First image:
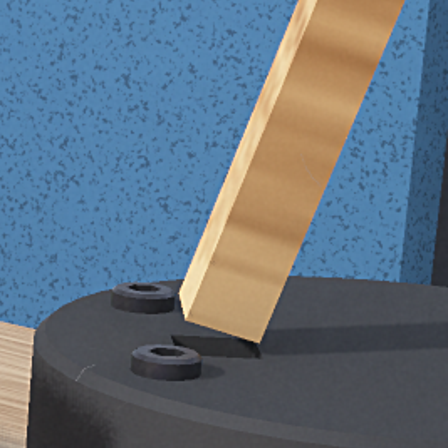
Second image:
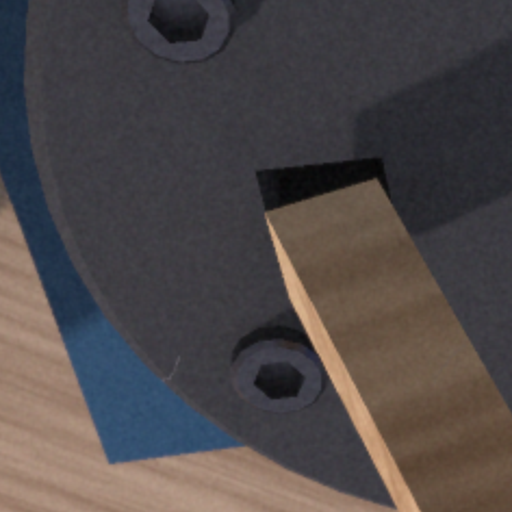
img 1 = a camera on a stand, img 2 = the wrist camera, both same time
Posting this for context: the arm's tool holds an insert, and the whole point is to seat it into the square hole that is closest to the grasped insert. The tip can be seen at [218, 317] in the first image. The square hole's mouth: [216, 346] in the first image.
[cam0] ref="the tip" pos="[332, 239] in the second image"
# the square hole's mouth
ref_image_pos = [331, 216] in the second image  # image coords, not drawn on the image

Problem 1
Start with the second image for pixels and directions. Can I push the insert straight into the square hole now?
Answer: No. Tilt the insert's tail end 16° left and 6° closer to the camera, pivoting on its tip. Then push it straight in.
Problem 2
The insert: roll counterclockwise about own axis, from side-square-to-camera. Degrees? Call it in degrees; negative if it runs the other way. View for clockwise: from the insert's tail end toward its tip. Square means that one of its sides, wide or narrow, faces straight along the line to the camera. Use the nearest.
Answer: -11
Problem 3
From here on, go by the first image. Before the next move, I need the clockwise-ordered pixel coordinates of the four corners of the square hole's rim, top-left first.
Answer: [170, 334], [253, 339], [263, 359], [177, 354]
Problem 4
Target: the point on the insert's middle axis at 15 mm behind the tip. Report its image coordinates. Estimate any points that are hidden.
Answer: [278, 174]
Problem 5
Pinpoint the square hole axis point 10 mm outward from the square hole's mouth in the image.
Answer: [225, 243]
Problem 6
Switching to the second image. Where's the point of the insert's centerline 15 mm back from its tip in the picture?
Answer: [416, 393]
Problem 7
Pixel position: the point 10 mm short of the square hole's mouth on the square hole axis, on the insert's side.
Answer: [337, 307]
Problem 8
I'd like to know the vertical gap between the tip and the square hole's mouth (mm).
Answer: 2.8
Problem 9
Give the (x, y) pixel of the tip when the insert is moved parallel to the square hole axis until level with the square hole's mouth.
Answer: [330, 215]
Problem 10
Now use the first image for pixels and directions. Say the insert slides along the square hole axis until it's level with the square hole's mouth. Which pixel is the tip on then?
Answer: [216, 346]
